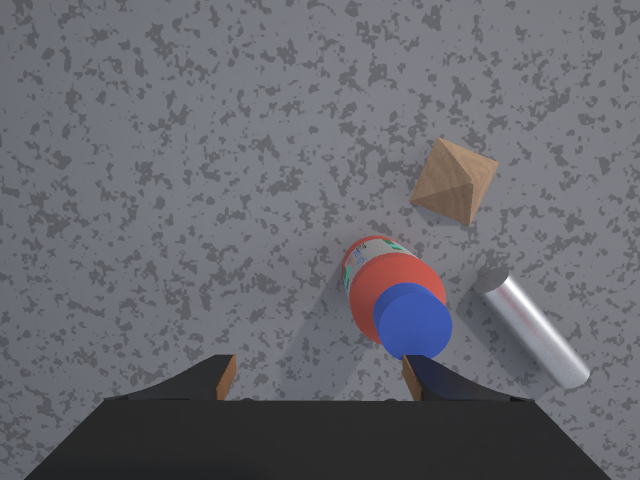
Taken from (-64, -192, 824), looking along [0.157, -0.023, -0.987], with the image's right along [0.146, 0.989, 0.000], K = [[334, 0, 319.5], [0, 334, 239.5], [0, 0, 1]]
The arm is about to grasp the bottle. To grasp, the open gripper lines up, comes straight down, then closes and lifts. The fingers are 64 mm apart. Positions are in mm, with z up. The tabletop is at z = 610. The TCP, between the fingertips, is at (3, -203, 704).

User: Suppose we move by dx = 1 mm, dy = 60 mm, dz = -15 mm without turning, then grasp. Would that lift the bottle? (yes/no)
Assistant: no

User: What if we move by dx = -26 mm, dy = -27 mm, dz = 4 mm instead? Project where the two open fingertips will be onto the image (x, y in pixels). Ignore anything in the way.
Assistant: (147, 313) and (322, 313)

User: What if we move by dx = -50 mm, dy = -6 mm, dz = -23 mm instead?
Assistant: (214, 229) and (362, 230)
